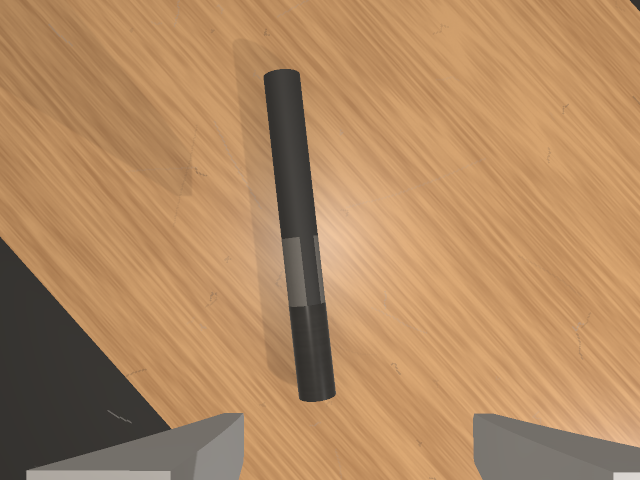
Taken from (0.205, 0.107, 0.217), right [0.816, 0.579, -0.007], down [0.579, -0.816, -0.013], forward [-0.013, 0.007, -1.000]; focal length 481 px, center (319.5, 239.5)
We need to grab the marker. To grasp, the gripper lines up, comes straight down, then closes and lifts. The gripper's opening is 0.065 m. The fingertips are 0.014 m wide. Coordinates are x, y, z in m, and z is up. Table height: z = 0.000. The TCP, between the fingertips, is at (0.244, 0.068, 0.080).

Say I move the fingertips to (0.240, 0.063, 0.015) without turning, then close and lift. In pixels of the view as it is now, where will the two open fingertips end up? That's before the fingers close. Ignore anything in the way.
(254, 379) and (409, 379)

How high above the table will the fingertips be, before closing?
0.015 m

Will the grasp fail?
Yes.
